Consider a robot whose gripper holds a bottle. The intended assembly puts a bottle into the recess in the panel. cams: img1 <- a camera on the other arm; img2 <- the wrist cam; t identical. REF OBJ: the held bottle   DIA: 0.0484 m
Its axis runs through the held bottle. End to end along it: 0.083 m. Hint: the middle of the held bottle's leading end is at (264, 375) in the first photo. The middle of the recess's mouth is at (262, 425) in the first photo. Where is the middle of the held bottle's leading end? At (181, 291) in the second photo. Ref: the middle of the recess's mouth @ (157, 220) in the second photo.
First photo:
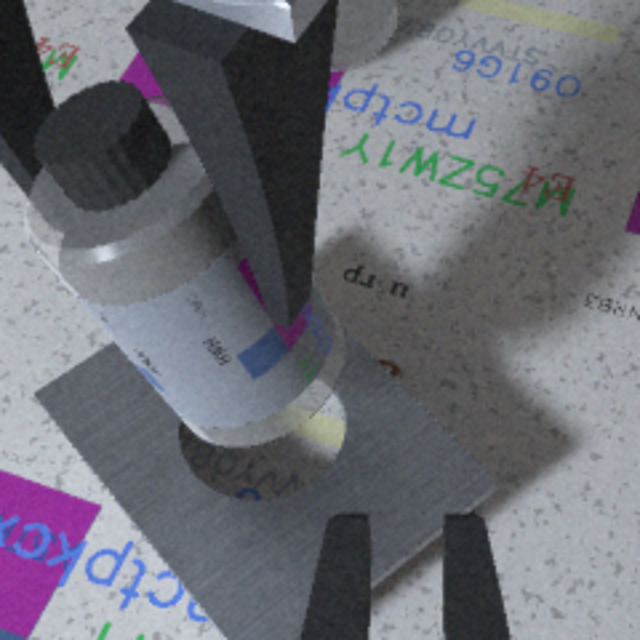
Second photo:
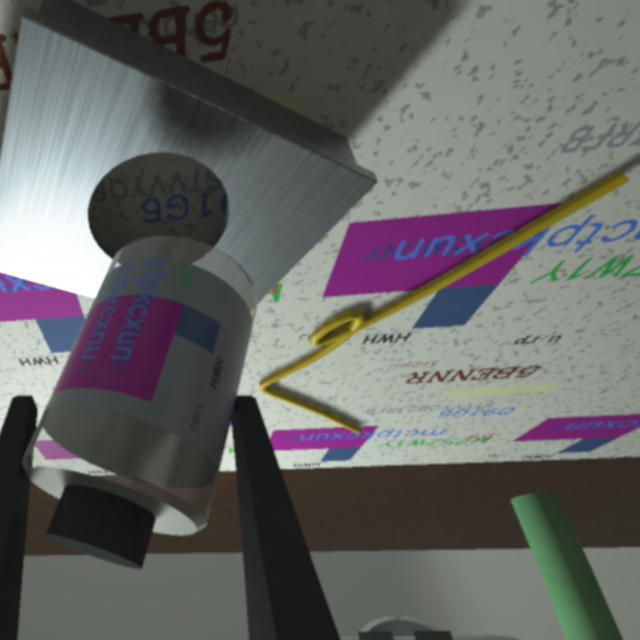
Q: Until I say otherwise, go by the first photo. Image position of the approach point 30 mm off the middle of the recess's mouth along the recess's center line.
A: (245, 370)

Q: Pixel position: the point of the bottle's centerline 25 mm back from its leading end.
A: (221, 314)

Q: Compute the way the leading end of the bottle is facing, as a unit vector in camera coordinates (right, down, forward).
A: [0.30, 0.49, 0.82]

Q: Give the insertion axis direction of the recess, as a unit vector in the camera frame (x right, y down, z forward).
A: [0.02, 0.42, 0.91]

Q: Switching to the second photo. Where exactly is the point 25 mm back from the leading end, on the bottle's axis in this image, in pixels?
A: (160, 355)

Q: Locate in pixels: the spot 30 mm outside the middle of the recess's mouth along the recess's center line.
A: (160, 282)

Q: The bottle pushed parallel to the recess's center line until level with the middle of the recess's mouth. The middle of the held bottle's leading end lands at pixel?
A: (176, 221)

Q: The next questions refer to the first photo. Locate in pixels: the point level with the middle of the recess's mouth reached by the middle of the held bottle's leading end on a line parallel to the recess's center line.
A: (280, 436)

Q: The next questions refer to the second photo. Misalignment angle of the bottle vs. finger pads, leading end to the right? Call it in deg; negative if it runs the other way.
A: 17.2

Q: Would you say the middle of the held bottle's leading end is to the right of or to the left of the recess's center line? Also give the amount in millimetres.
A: 7 mm right

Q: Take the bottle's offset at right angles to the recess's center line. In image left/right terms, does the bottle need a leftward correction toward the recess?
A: Yes

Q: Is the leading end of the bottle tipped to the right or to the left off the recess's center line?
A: Right

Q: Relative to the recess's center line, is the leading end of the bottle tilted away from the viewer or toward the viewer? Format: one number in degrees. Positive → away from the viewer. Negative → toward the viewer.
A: -0.8

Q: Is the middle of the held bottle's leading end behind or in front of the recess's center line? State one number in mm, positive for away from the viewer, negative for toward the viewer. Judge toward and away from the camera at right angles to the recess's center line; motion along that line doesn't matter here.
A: 1

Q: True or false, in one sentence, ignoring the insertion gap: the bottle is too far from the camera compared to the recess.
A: True, it is too far from the camera.

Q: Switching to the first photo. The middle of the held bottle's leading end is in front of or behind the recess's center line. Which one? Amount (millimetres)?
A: 5 mm in front
